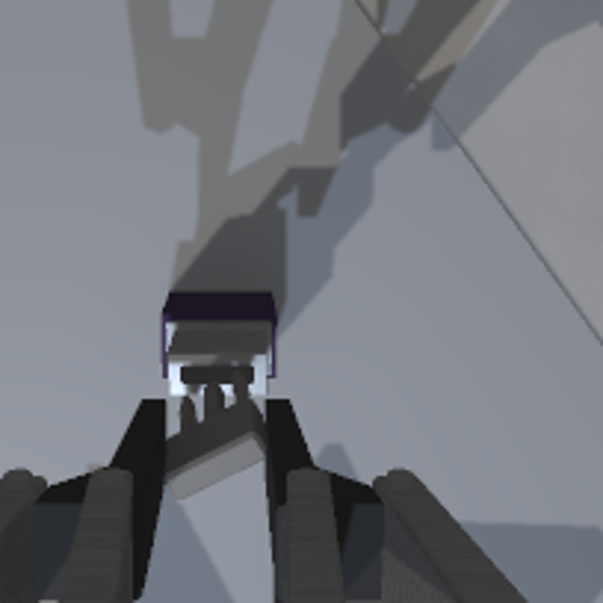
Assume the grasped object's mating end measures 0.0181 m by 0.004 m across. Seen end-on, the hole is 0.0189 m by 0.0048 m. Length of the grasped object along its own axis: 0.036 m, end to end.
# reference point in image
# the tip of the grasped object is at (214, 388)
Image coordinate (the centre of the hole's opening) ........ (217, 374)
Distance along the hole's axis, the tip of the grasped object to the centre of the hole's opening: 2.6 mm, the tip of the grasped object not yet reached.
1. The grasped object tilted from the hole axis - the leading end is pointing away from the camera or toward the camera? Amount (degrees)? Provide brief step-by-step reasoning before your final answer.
Leading end at (214, 388)
30 mm back along its center line: (215, 452)
If it were straight, that would be at (210, 439)
The difference has a component of 12.8 px away from the camera
At about 4.43 px/mm, that's 12.8 / 4.43 = 2.9 mm
Its back end leans asin(2.9 / 30) = 6° that way, so its leading end points toward the camera
Answer: Toward, 6°
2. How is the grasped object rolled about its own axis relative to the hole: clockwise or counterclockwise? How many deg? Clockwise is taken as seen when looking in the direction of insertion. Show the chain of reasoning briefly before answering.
Across its leading end, its midline runs from (185, 403) to (242, 374)
Matched to the hole, that would run from (181, 389) to (246, 388)
So it's rolled about 28° counterclockwise
Answer: Counterclockwise, 28°
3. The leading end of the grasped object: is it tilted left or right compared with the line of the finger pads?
Left
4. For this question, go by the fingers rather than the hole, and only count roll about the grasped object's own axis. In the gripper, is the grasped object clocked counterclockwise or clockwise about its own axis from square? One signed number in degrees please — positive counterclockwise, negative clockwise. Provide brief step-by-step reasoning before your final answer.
Across its leading end, its midline runs from (185, 403) to (242, 374)
Square in the fingers, that would run from (181, 389) to (246, 388)
So it's rolled about 28° counterclockwise
Answer: +28
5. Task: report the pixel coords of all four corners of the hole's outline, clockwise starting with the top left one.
(179, 365), (254, 365), (254, 383), (180, 383)
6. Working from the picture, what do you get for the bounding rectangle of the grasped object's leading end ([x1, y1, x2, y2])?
[181, 367, 246, 409]
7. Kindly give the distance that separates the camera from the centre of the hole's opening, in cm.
19.3 cm
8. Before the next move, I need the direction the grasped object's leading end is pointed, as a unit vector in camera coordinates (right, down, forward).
[-0.04, -0.29, 0.96]
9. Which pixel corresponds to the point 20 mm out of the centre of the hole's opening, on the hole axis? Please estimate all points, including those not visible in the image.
(215, 404)
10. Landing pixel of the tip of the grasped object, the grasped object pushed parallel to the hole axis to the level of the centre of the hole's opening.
(214, 385)
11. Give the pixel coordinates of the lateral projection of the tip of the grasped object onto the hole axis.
(217, 378)
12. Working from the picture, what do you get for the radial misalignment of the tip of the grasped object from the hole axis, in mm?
2.9 mm
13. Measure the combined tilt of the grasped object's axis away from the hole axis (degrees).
6°
